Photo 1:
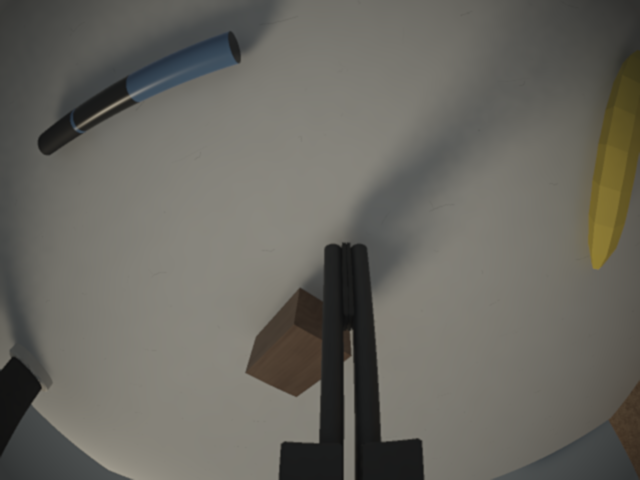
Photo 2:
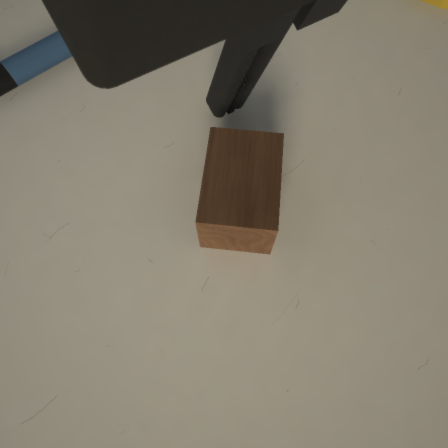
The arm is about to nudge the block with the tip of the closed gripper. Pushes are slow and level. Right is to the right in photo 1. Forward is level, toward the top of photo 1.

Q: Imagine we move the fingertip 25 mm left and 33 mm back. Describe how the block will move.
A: It slides, and turns counterclockwise by about 20° (seen from above).

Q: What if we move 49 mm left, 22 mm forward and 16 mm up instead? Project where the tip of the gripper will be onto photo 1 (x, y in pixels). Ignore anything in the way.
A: (231, 220)

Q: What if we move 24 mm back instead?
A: (343, 293)

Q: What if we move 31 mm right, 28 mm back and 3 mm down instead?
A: (398, 295)

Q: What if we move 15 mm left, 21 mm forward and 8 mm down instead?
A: (315, 205)
